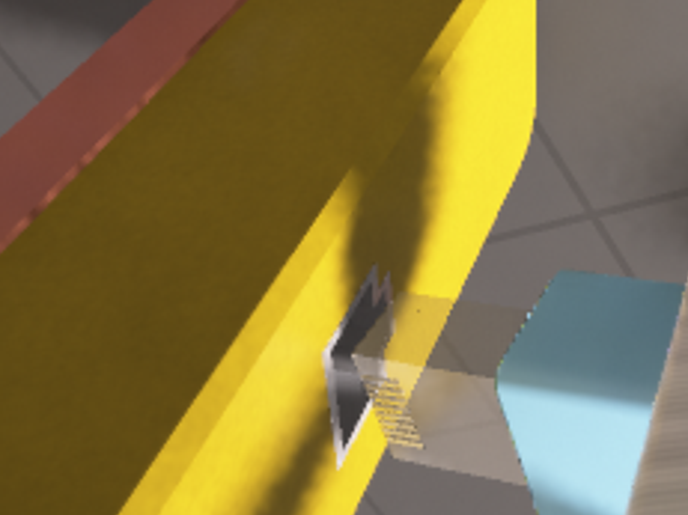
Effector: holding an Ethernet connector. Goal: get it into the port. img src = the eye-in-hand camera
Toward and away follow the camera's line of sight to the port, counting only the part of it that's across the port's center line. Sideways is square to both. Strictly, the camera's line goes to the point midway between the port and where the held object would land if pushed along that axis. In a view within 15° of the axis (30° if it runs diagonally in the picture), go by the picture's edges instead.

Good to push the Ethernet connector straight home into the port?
Not yet. Swing the Ethernet connector's tail end 18° to the far side, pivoting on its leading end. Then push it straight in.
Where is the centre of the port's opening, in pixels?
(356, 365)
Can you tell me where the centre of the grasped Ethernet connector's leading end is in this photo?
(394, 373)
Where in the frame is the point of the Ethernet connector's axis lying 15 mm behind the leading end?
(552, 401)
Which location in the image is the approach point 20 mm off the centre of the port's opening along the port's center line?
(590, 410)
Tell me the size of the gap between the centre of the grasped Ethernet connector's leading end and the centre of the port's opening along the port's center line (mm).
3.3
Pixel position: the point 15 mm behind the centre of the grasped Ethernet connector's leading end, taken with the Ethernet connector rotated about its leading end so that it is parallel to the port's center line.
(569, 407)
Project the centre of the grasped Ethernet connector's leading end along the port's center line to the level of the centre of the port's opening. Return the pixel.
(356, 366)
